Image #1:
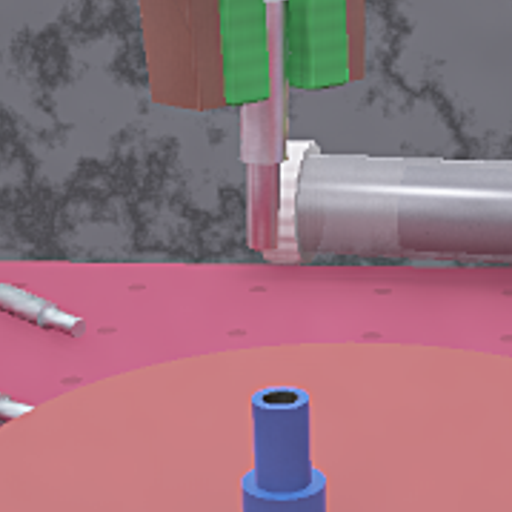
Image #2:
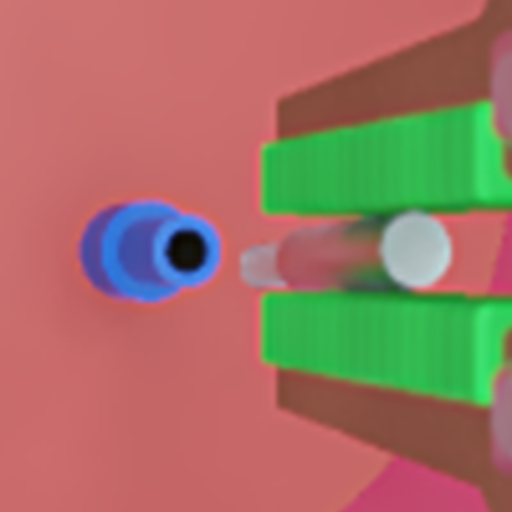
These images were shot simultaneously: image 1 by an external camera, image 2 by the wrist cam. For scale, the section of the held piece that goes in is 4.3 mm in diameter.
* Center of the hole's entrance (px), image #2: (186, 251)
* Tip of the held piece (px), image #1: (263, 246)
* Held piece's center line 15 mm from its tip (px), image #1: (264, 136)
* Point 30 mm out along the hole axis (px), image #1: (273, 191)
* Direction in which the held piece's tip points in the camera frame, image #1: [0.00, 0.94, 0.35]
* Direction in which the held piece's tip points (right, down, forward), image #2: [-0.23, 0.05, 0.97]
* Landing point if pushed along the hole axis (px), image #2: (182, 265)
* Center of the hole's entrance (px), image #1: (280, 397)
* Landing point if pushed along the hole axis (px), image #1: (269, 399)
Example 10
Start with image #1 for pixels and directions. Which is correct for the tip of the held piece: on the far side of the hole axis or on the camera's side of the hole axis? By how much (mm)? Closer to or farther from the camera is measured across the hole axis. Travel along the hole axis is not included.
Camera's side, 1 mm
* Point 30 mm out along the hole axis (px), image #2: (294, 250)
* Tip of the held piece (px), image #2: (258, 266)
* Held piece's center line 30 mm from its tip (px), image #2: (400, 251)
